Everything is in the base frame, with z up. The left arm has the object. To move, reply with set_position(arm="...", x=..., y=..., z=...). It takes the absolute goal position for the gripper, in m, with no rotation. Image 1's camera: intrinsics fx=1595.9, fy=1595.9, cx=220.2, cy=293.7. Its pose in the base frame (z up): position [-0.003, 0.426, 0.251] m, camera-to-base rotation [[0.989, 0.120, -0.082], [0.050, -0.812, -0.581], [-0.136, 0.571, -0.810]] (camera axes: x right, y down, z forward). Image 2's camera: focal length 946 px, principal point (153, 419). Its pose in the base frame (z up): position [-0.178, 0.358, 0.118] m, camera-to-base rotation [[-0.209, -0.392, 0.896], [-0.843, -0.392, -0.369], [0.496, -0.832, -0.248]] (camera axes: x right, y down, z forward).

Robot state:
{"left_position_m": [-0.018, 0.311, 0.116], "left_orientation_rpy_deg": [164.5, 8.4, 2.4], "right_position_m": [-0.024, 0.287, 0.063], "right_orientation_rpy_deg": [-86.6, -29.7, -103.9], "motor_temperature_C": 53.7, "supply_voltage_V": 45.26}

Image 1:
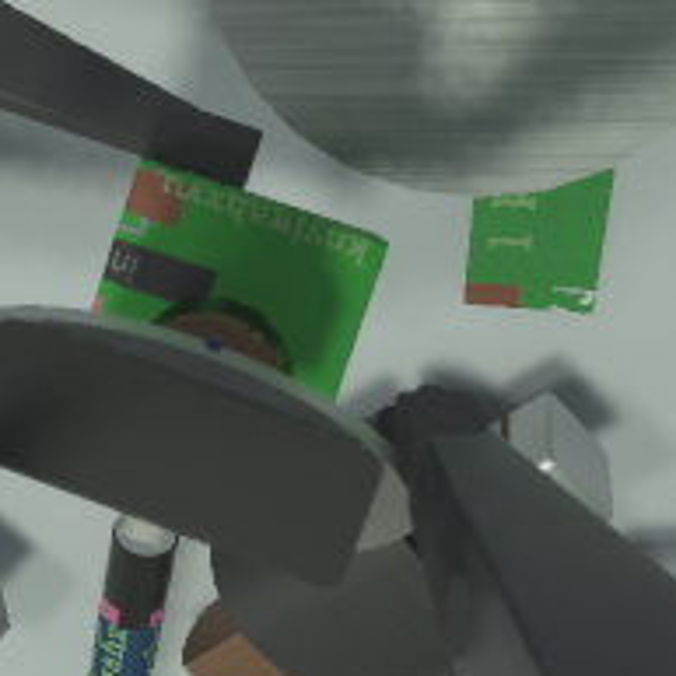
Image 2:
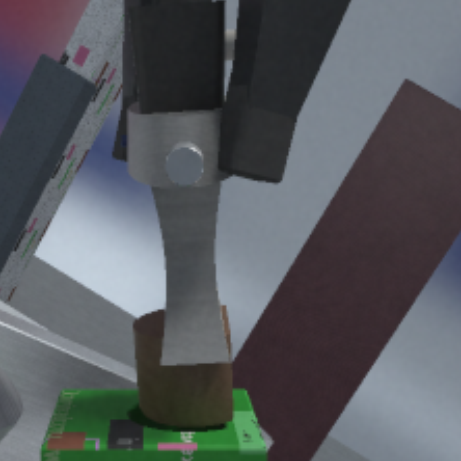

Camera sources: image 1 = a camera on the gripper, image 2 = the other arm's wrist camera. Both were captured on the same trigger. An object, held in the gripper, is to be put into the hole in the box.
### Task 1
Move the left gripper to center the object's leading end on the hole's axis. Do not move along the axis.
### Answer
set_position(arm="left", x=-0.018, y=0.313, z=0.115)

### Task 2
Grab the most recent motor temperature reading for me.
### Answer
53.7 C

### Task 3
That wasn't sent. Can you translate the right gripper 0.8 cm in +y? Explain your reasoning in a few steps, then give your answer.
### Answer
Now at [-0.024, 0.287, 0.063]
Move by [0.000, 0.008, 0.000]
x: -0.024 + 0.000 = -0.024
y: 0.287 + 0.008 = 0.295
z: 0.063 + 0.000 = 0.063
=> set_position(arm="right", x=-0.024, y=0.295, z=0.063)
